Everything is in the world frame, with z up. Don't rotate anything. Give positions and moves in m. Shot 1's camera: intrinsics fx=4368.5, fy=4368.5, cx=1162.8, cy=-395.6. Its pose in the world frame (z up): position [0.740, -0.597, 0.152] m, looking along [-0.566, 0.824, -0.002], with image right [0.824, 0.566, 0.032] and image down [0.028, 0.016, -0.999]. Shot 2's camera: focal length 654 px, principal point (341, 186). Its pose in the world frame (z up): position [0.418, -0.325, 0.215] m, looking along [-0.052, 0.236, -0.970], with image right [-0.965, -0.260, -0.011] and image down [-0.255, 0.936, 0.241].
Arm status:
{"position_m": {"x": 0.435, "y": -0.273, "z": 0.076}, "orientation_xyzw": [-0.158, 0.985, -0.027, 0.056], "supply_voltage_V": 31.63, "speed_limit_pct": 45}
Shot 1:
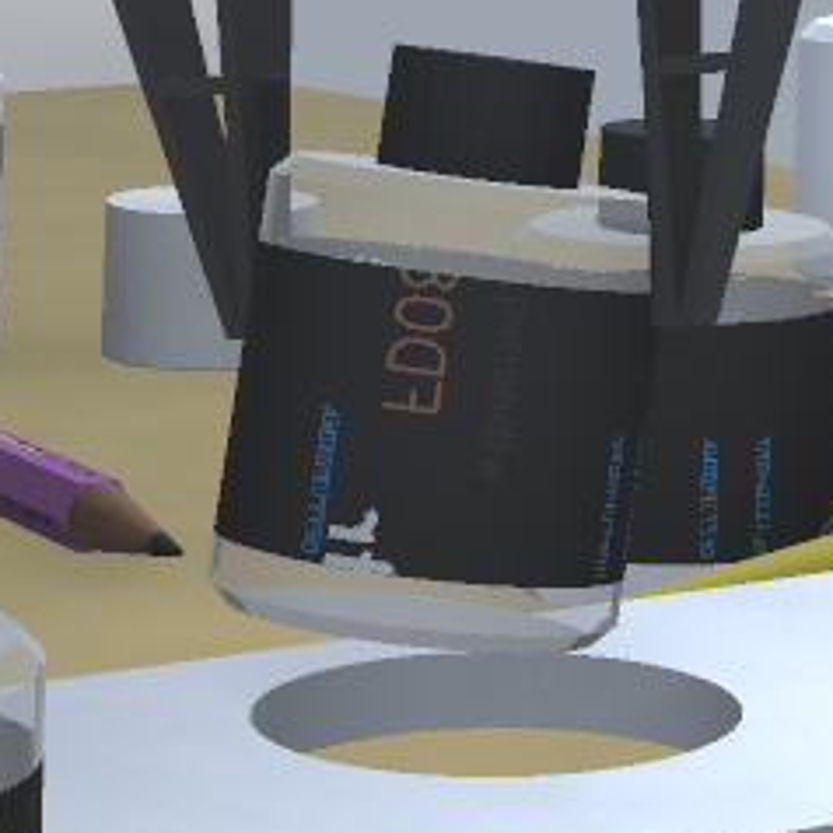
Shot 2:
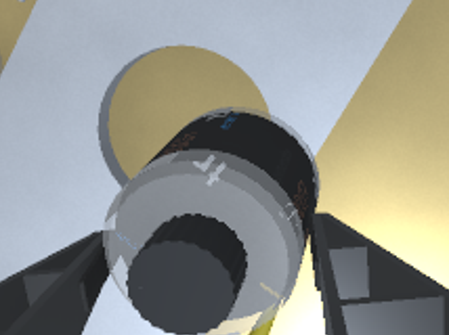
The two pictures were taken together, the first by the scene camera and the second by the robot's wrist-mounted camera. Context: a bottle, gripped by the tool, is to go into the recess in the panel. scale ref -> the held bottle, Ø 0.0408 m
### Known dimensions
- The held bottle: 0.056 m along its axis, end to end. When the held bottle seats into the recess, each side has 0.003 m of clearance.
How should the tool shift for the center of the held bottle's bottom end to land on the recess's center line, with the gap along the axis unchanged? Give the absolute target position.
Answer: {"x": 0.453, "y": -0.280, "z": 0.076}
